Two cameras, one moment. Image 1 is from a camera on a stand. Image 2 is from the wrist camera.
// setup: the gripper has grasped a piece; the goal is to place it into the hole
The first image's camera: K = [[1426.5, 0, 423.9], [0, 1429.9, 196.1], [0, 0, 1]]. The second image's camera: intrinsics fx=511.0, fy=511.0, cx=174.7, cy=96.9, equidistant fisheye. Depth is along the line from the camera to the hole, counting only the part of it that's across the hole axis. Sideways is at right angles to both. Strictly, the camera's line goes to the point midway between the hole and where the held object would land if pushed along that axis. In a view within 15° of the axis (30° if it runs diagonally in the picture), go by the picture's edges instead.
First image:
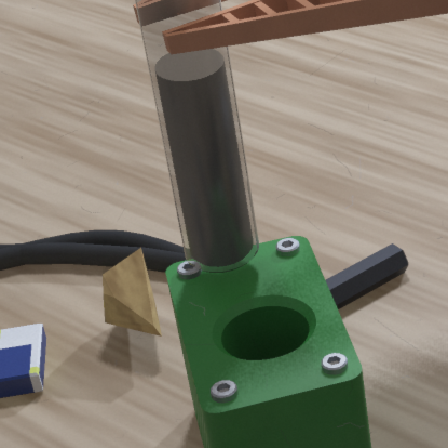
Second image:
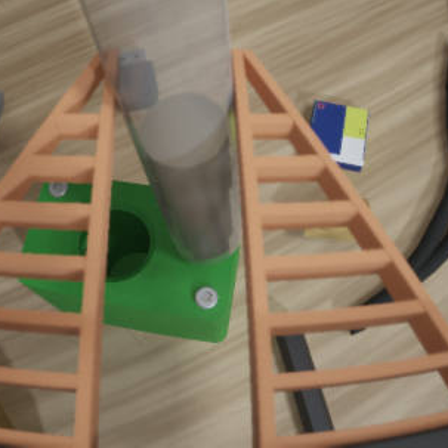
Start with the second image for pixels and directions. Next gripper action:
Shift the piece 24 mm left and 9 mm away from the camera. Then guide it straight in.
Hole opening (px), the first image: (264, 326)
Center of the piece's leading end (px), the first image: (222, 252)
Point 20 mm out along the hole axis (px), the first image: (252, 254)
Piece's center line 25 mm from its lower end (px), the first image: (207, 163)
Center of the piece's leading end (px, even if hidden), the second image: (206, 233)
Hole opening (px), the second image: (112, 241)
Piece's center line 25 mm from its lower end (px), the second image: (197, 193)
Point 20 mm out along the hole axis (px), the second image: (95, 212)
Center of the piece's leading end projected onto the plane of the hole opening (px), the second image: (207, 240)
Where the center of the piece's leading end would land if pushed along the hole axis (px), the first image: (225, 269)
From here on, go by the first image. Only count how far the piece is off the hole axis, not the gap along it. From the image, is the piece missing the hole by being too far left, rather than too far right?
Yes
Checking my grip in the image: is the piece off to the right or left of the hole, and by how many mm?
Left, 6 mm
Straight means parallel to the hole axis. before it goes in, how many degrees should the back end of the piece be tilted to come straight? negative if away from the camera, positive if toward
-2.0°
